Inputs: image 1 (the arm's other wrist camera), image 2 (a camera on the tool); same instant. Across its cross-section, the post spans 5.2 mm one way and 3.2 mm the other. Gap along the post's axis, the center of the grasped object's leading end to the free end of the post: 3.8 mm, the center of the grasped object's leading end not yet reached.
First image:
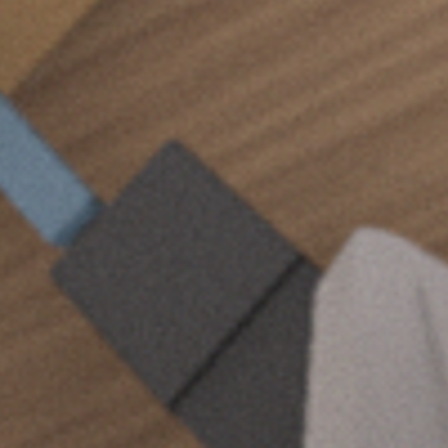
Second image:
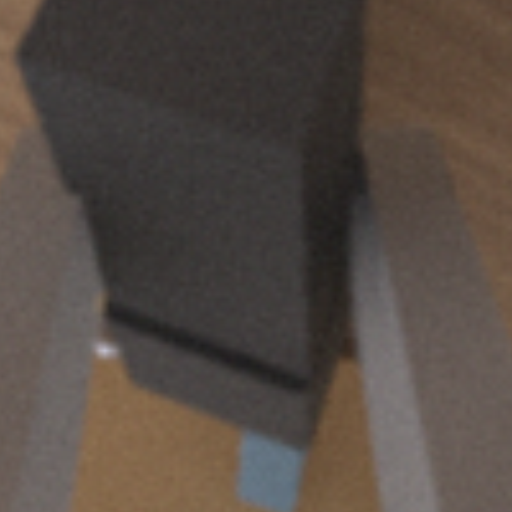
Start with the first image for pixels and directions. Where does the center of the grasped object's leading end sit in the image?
[143, 228]
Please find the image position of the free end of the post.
[84, 229]
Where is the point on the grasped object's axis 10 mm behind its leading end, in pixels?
[216, 301]
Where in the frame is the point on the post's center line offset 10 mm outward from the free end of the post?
[157, 310]
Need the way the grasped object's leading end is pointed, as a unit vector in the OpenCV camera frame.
[-0.68, -0.47, 0.57]
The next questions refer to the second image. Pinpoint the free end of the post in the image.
[284, 377]
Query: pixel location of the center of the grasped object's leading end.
[245, 334]
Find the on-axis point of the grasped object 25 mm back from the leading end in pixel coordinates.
[226, 215]
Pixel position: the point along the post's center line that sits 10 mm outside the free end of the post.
[293, 319]
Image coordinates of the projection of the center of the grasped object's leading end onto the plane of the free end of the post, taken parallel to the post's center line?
[243, 355]
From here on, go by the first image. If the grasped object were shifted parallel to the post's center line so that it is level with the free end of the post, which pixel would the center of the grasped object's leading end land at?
[116, 199]
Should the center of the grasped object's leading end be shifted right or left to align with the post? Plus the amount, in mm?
4 mm left
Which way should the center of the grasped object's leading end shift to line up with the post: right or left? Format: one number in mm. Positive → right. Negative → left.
-4
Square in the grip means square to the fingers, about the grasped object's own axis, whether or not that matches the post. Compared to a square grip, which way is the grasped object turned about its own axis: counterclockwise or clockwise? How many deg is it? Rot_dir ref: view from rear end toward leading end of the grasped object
21° clockwise
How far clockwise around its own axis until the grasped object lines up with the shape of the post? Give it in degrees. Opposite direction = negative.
-3
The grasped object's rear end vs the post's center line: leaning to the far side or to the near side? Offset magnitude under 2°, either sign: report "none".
near side
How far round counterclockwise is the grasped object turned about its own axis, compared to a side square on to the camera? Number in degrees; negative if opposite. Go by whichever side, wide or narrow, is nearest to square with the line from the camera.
+5
